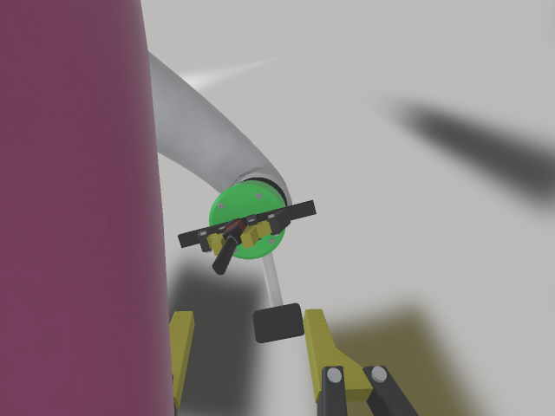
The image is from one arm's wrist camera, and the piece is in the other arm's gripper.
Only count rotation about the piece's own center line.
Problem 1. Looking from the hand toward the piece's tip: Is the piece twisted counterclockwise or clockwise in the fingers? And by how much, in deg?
clockwise, 17°

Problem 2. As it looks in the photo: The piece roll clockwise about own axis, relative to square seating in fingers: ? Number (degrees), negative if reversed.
-17

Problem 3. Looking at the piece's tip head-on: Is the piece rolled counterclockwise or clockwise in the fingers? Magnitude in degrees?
counterclockwise, 17°
